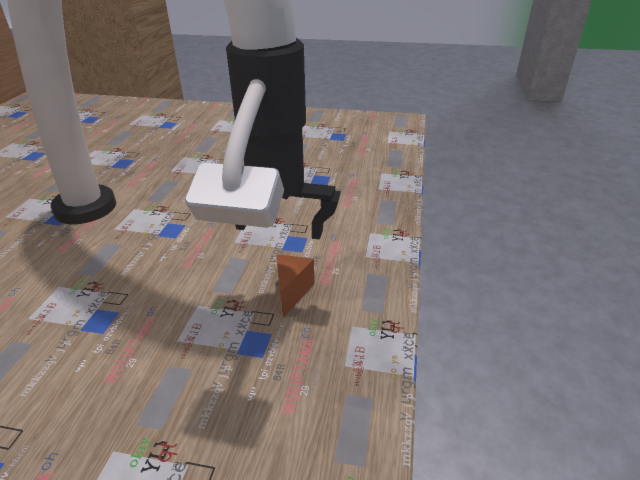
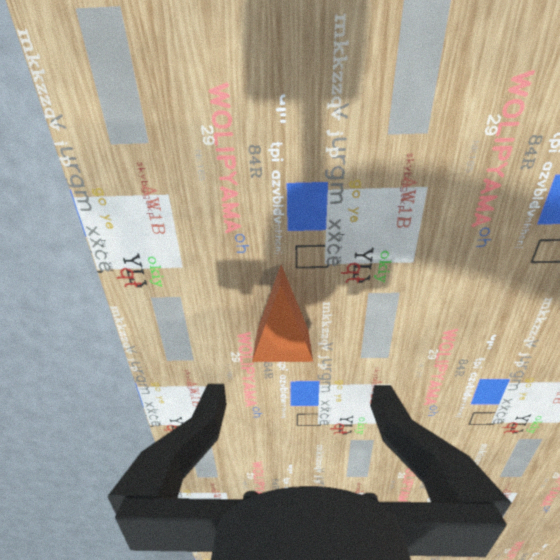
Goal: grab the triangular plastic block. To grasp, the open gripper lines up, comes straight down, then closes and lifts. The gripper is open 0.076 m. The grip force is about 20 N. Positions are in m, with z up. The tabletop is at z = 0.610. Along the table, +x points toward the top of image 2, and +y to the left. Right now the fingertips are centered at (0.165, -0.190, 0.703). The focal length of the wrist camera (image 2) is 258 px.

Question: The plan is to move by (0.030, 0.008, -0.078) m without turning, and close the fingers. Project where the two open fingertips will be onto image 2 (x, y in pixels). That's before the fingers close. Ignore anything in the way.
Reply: (233, 281) and (334, 281)

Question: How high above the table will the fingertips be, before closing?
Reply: 0.015 m

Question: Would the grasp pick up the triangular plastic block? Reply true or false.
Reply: true
